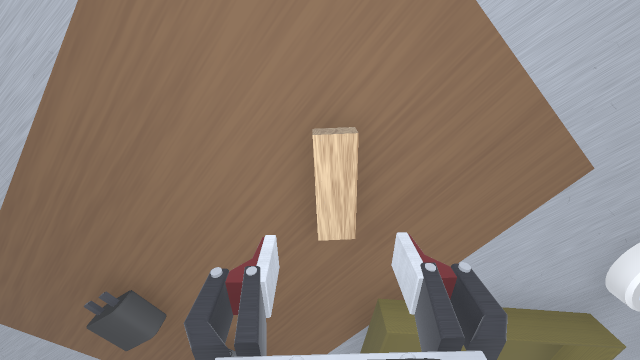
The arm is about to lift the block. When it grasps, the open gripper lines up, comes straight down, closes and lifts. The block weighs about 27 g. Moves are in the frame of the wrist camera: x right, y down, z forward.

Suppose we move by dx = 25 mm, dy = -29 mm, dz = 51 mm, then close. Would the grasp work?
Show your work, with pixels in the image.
Open fingertips: (322, 194) and (405, 192)
Their height above the table: 11 mm
Way in: a finger hits the block at (321, 210).
Answer: No.

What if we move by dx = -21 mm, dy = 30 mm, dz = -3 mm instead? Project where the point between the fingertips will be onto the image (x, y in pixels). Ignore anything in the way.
(297, 307)

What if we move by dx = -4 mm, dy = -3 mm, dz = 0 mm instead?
(328, 244)

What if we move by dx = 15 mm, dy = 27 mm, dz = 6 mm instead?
(361, 294)

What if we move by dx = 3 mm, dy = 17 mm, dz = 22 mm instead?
(338, 266)

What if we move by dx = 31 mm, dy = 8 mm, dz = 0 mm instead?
(392, 264)

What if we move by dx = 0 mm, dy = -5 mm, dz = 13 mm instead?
(334, 236)

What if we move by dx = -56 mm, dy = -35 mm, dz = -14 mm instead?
(224, 189)

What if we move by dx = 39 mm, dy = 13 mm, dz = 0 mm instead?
(406, 273)
